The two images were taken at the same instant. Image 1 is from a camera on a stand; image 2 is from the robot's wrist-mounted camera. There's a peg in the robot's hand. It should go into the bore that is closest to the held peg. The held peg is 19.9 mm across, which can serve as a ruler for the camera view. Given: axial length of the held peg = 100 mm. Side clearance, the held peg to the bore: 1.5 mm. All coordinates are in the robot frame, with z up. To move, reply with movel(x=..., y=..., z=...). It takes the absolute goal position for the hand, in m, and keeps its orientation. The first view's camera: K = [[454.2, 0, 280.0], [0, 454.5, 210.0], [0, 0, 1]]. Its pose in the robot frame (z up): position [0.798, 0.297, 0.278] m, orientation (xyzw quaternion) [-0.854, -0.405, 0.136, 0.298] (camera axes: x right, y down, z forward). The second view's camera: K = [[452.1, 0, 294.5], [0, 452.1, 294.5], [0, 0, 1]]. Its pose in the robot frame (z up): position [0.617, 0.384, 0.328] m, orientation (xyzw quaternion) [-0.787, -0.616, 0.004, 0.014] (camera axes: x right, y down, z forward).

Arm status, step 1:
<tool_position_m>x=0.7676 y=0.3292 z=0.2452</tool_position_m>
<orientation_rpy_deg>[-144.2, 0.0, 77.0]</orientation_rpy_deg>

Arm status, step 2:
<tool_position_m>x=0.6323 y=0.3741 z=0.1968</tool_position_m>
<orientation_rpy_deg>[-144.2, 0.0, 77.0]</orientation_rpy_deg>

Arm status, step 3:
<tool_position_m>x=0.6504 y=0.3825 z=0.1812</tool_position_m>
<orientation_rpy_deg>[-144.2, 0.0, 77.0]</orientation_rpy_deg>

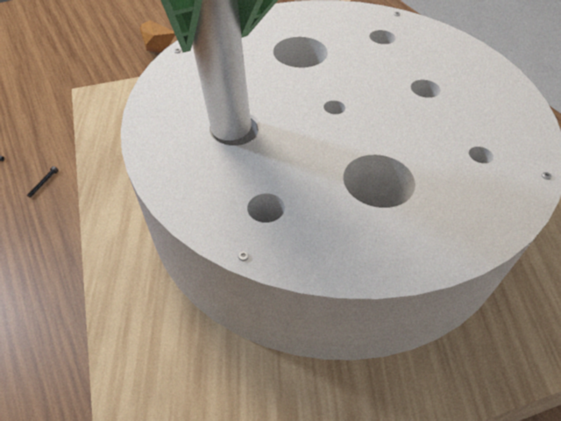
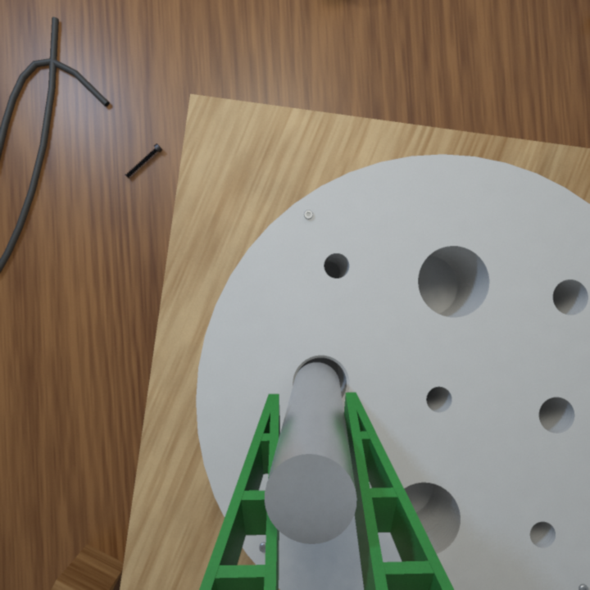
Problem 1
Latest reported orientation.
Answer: [-144.2, 0.0, 77.0]
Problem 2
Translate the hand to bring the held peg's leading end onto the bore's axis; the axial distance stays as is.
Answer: movel(x=0.6508, y=0.3845, z=0.1812)
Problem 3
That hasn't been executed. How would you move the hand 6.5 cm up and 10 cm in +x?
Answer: movel(x=0.7504, y=0.3825, z=0.2462)
